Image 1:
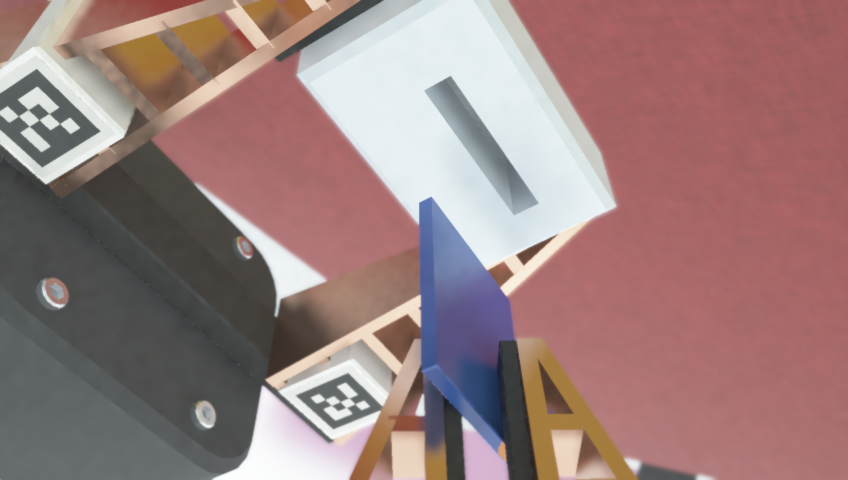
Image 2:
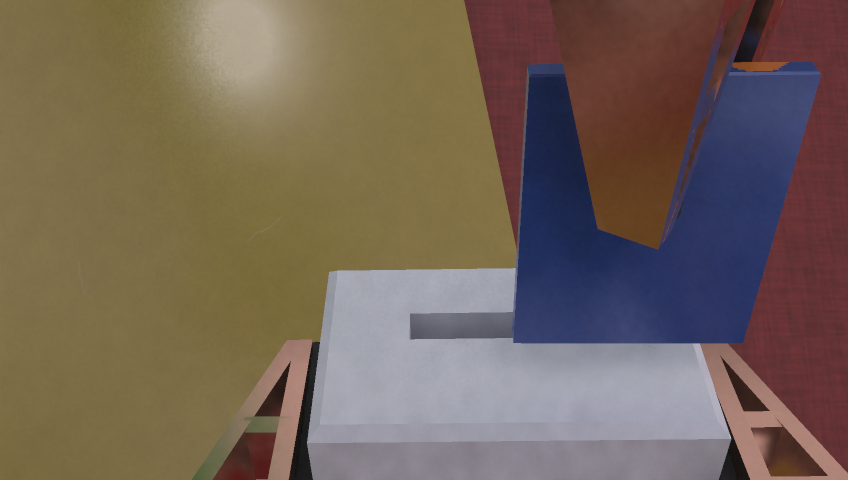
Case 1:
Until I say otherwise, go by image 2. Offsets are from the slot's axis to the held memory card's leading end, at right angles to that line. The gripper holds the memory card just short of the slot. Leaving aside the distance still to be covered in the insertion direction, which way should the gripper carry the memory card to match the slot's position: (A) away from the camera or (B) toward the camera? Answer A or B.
A
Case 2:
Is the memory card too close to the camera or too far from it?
Too close
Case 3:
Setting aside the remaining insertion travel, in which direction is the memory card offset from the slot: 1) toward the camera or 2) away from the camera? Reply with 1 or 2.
1
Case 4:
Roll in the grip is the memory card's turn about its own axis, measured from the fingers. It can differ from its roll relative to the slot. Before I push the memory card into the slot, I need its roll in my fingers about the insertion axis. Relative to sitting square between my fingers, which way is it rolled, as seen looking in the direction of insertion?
Counterclockwise
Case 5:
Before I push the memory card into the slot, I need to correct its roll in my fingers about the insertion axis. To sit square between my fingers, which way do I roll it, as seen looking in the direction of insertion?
Clockwise
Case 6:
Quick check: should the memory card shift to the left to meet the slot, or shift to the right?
It should shift to the left.
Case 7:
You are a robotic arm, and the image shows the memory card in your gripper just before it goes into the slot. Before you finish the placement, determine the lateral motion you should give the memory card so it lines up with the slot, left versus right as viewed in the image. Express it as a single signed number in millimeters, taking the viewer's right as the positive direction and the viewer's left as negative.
-11.9 mm
